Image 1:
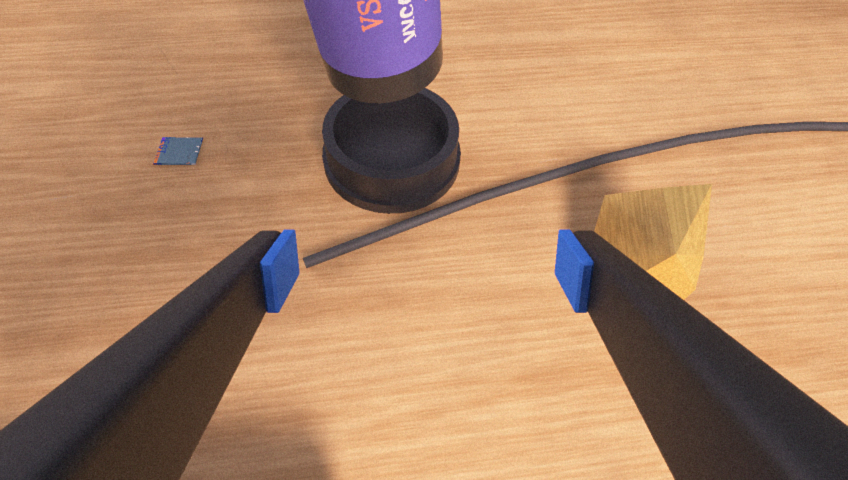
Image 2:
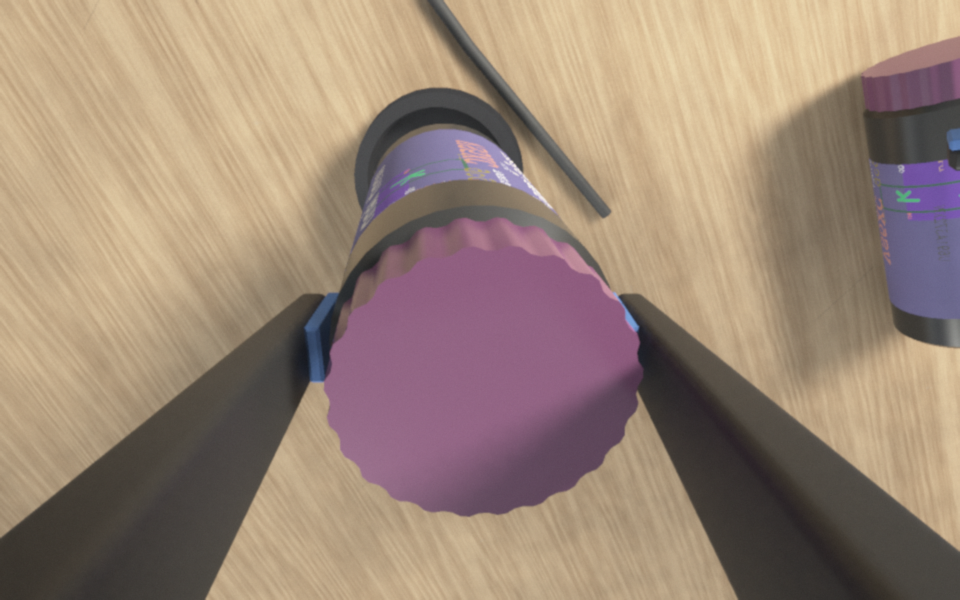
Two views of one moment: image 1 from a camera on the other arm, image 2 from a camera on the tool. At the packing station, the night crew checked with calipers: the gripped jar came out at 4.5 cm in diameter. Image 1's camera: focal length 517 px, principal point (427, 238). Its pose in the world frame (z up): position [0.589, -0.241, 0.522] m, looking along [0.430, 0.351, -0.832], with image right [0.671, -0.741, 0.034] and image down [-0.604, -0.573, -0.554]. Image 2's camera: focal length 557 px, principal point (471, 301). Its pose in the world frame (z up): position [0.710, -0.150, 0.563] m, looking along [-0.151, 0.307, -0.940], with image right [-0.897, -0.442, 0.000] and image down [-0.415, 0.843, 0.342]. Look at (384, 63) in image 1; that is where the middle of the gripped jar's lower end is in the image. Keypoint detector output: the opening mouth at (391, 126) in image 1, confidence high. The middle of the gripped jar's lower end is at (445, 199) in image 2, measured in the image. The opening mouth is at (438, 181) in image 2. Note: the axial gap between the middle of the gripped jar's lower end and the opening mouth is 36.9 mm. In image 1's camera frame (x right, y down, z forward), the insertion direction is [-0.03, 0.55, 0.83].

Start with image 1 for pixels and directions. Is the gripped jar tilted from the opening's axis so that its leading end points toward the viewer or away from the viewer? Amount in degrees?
4° away
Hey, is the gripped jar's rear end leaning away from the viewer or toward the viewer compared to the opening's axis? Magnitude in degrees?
4° toward
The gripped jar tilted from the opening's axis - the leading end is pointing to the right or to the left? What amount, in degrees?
6° right
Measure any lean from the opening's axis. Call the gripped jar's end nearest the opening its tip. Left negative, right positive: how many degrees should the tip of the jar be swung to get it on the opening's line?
-6°
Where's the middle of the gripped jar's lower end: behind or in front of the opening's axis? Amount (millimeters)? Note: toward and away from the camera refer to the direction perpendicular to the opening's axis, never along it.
4 mm in front
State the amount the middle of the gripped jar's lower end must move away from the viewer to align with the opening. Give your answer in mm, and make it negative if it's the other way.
+4
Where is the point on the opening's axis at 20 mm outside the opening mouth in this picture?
(390, 91)
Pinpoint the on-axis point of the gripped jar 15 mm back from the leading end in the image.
(378, 30)
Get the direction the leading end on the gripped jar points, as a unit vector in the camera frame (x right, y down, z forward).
[0.07, 0.49, 0.87]
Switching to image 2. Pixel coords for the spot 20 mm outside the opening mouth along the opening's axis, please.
(434, 190)
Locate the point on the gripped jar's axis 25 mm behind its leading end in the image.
(450, 223)
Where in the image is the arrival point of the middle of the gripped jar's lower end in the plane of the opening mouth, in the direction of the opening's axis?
(449, 182)
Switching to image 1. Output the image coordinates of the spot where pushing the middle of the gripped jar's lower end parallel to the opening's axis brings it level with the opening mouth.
(387, 133)
